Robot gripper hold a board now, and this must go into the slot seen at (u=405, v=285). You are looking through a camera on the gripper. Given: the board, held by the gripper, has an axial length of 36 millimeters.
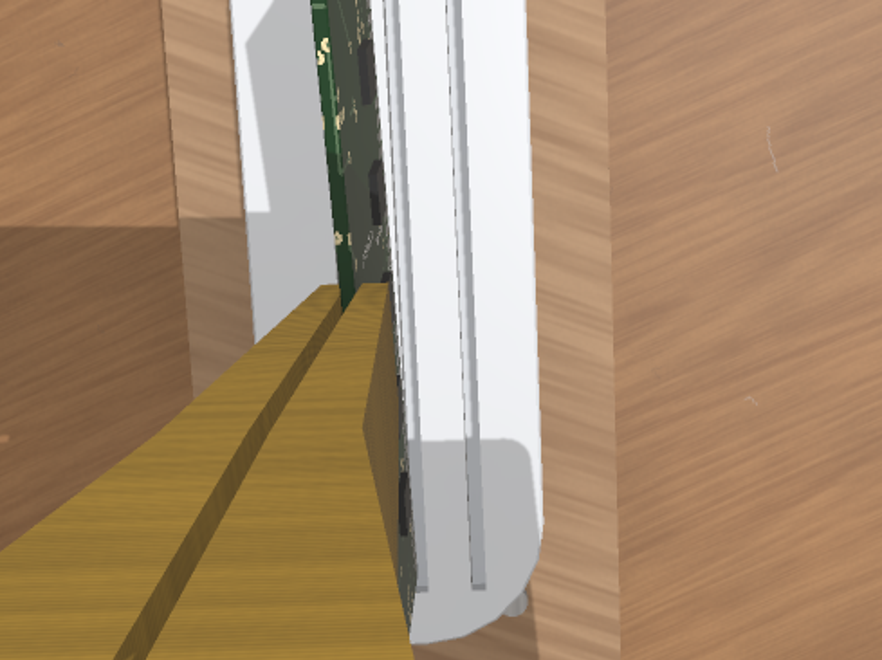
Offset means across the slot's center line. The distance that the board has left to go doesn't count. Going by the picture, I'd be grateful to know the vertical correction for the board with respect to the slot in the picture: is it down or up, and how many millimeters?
Down, 5.9 mm

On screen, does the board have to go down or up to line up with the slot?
Down

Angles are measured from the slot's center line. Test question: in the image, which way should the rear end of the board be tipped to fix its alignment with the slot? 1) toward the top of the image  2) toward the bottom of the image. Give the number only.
1

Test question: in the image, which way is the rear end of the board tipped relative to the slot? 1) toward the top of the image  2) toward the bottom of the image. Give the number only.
2

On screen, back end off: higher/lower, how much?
Lower, 16°
